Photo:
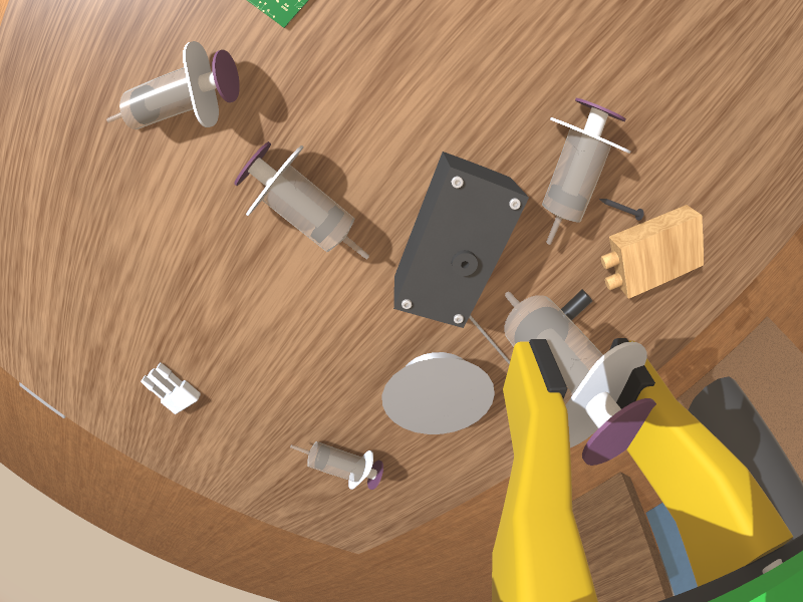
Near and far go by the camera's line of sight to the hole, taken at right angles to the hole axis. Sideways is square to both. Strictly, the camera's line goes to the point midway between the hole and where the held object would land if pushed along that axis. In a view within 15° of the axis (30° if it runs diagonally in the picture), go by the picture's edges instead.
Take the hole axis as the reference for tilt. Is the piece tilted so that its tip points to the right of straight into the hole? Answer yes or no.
no
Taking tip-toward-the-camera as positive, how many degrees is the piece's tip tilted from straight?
6.5 degrees
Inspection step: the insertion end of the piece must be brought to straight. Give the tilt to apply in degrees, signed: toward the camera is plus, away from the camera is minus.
-6.5°
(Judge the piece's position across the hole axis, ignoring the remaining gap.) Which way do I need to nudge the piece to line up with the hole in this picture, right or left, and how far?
Left, 14 mm
